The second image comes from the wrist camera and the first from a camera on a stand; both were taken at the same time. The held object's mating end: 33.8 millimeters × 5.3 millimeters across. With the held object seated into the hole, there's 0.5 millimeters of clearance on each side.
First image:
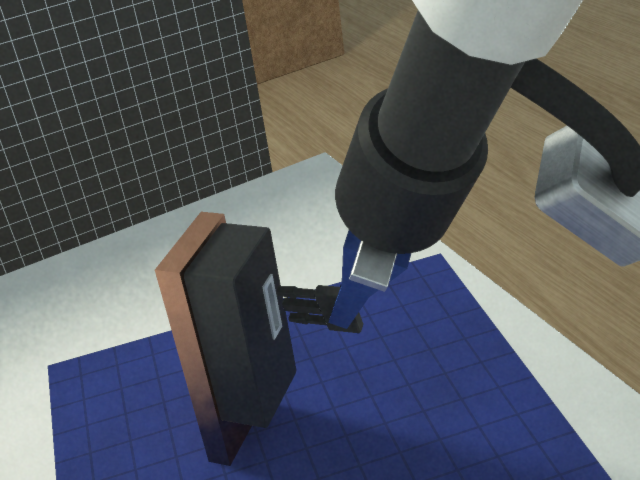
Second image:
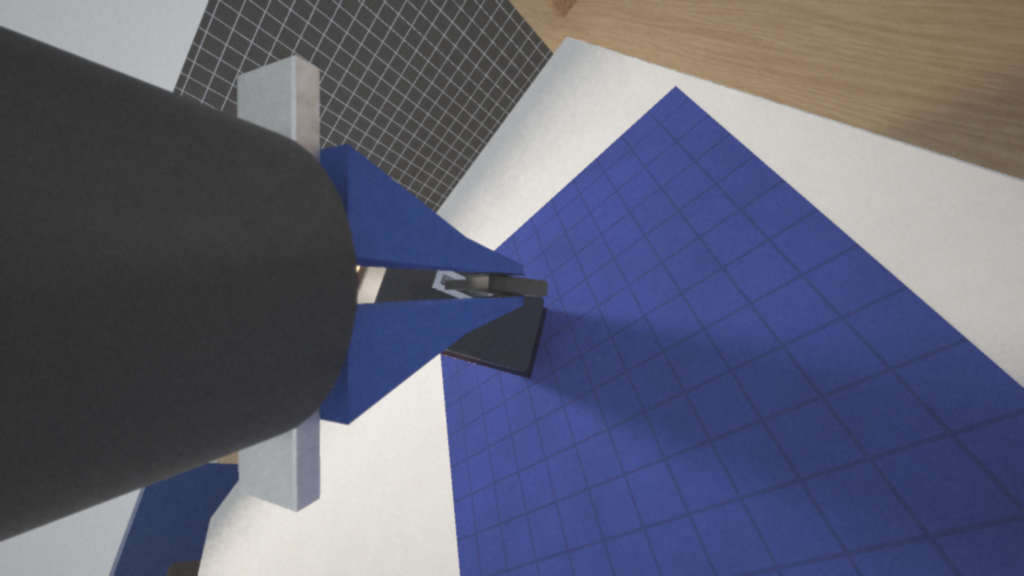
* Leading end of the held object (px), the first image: [284, 304]
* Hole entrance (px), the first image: [273, 307]
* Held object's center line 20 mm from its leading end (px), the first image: [314, 307]
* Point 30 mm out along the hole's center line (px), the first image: [319, 313]
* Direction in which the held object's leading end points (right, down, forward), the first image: [-0.93, -0.06, 0.36]
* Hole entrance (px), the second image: [465, 289]
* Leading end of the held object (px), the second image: [468, 287]
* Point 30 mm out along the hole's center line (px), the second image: [497, 289]
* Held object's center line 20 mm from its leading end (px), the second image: [488, 286]
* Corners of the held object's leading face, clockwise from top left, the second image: [445, 280], [489, 284], [489, 293], [444, 289]
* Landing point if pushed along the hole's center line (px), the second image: [460, 287]
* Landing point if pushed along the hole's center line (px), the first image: [272, 302]
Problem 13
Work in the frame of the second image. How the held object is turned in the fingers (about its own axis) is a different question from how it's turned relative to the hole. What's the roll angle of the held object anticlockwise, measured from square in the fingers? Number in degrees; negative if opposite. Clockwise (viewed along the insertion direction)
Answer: -4
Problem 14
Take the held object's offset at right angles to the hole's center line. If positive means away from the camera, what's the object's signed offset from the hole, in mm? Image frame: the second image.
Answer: -3.5 mm
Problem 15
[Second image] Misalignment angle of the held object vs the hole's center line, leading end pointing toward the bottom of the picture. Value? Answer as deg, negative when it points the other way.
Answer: +1
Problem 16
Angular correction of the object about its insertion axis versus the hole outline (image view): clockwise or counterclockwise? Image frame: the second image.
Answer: clockwise
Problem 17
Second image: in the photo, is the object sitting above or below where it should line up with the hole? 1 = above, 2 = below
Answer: 1
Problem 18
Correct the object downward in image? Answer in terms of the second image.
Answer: Yes
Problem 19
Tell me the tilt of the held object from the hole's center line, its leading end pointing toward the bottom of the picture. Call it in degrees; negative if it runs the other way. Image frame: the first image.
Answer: +2
